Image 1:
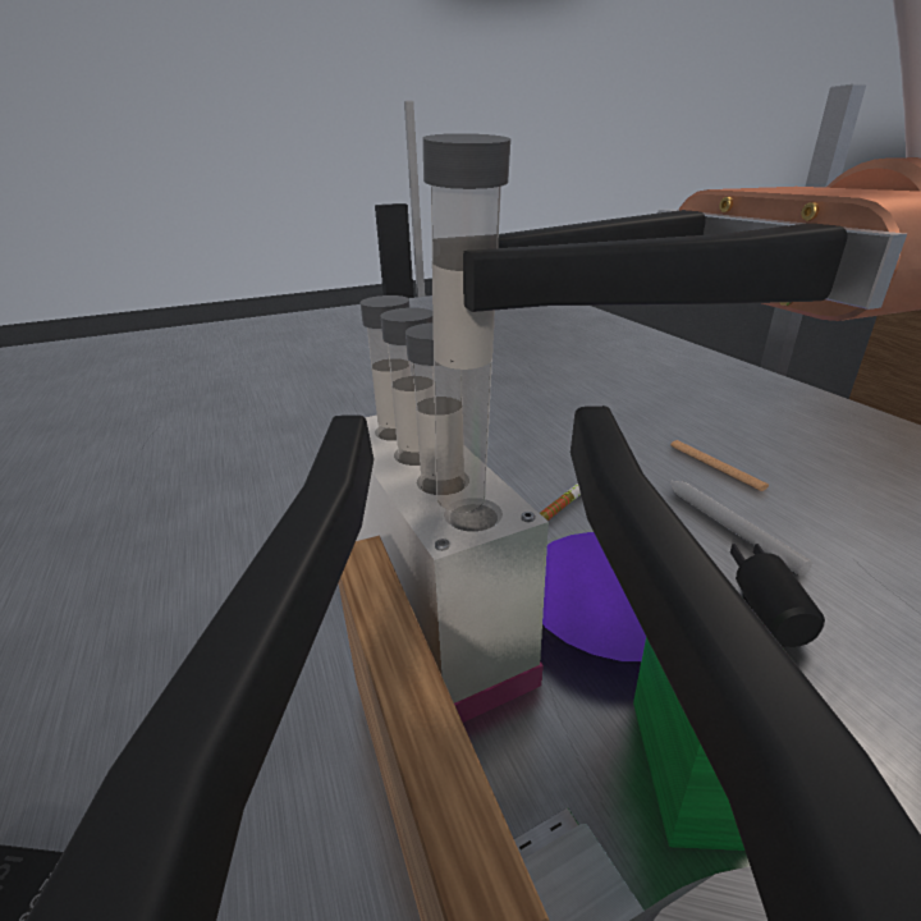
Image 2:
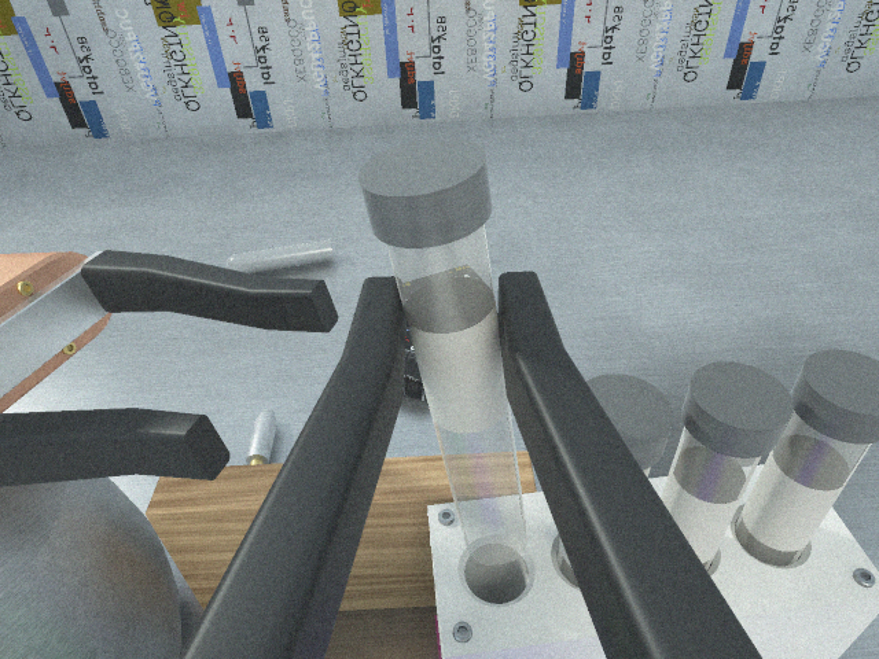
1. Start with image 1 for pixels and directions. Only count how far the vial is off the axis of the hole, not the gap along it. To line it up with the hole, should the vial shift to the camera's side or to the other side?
the other side

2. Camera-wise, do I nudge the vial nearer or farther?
farther

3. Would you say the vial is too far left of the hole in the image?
Yes

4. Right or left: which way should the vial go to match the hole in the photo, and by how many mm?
Right, 4.6 mm

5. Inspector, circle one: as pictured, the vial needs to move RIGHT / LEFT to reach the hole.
Right

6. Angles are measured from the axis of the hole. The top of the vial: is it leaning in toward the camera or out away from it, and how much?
In toward the camera, 7 degrees

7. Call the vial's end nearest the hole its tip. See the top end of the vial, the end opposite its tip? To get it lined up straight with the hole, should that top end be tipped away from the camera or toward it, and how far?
Away from the camera, 7 degrees.

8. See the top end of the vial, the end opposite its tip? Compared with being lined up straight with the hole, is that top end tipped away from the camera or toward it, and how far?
Toward the camera, 7 degrees.

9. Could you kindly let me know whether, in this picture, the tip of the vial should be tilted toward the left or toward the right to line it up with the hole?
The tip should be tilted toward the right.
